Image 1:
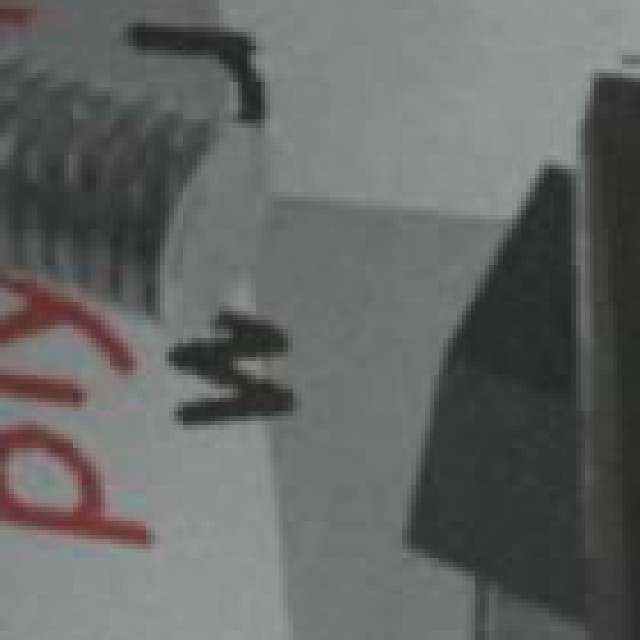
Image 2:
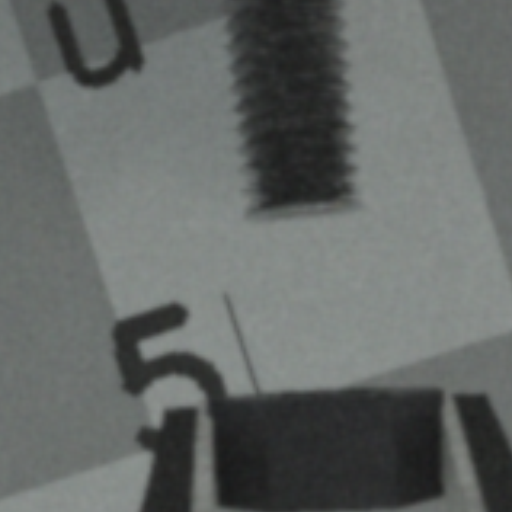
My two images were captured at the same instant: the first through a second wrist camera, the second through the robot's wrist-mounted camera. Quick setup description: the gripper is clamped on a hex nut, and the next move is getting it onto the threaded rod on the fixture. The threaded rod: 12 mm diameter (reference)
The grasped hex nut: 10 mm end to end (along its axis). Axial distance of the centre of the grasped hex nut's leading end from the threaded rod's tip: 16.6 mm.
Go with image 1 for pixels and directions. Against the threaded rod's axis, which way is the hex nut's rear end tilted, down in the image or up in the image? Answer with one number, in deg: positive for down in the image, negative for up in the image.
4
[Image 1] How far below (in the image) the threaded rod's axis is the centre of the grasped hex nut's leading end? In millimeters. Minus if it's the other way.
1.2
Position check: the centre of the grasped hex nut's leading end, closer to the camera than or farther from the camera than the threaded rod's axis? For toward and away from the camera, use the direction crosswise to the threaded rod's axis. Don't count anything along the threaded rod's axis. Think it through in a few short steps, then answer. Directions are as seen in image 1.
Image 1: leading end at (500, 350), threaded rod at (225, 231)
Image 2: leading end at (324, 392), threaded rod at (304, 216)
Let g be the gap along the axis, d the offset away from image 1's camera, and s the offset downward in image 1
s ≈ 1.2 mm
In image 1 it looks 14.8 mm out along the axis: 0.94 g + 0.35 d = 14.8
In image 2 it looks 0.3 mm across the axis (right is positive): -0.58 d - 0.81 s = 0.3
Solving: g = 16.6 mm, d = -2.2 mm
Answer: Closer
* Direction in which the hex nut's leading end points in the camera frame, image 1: [-0.91, -0.32, 0.28]
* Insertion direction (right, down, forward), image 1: [-0.93, -0.26, 0.28]
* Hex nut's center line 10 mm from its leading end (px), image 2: (329, 499)
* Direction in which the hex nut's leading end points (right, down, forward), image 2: [-0.05, -1.00, -0.05]
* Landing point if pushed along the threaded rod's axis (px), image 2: (307, 215)
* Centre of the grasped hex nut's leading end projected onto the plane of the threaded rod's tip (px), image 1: (203, 249)
